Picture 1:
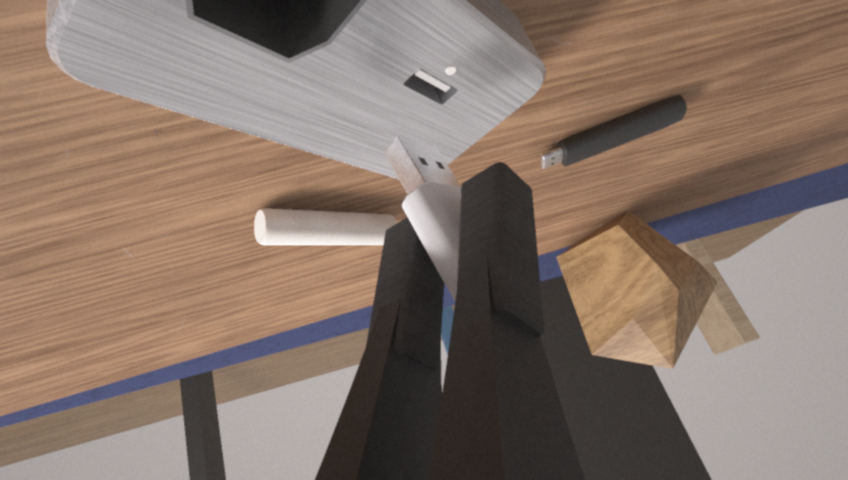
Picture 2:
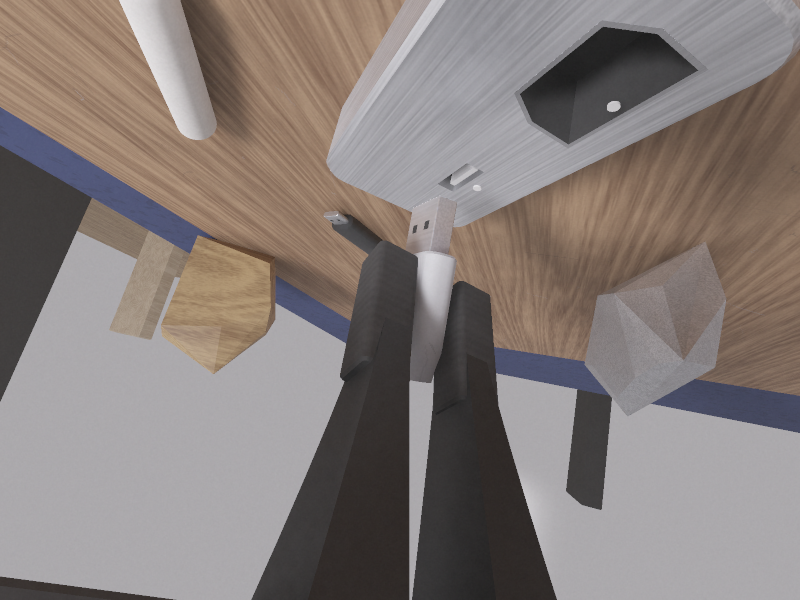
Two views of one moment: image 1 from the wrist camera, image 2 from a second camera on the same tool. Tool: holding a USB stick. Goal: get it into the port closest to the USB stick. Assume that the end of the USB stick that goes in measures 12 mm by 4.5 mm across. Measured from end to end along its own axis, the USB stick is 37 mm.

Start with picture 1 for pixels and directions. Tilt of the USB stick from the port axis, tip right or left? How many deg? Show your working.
Tip at x=410, y=148
10 mm back along its center line: x=434, y=188
If it were straight, that would be at x=426, y=191
The difference has a component of 8.2 px right
At about 5.4 px/mm, that's 8.2 / 5.4 = 1.5 mm
Its tail end leans asin(1.5 / 10) = 9° that way, so its tip points left
So: left, 9°
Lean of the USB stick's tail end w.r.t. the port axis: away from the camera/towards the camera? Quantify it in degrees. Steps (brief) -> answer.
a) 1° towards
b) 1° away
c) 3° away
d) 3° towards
If it were straight, the USB stick would be seen about 56° from end-on
It's seen about 59° from end-on
Its tail end leans 59 - 56 = 3° away from the camera, so its tip points towards the camera
So: c
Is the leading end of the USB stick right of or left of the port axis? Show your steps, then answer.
Tip at x=410, y=148, port at x=431, y=87
Gap along the axis ≈ 11.7 mm
Pushed straight in, it lands at x=393, y=103
Its miss has a component of 41.2 px left
Scale that way ≈ 4.96 px/mm
Offset = 41.2 / 4.96 = 8.3 mm
So: left
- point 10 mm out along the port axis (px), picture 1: x=447, y=125
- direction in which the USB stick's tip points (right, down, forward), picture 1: [-0.45, -0.81, 0.38]
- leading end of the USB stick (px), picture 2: x=434, y=204
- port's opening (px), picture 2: x=459, y=178
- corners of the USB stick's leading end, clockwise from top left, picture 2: x=412, y=207, x=439, y=194, x=458, y=201, x=429, y=213
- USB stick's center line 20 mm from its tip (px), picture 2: x=418, y=295
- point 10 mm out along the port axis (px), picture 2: x=452, y=215
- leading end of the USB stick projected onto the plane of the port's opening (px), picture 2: x=444, y=157
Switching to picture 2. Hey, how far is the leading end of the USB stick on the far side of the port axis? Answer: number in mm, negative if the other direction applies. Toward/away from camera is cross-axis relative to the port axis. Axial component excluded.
-7.0
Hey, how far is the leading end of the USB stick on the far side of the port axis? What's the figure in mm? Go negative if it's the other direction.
-7.0
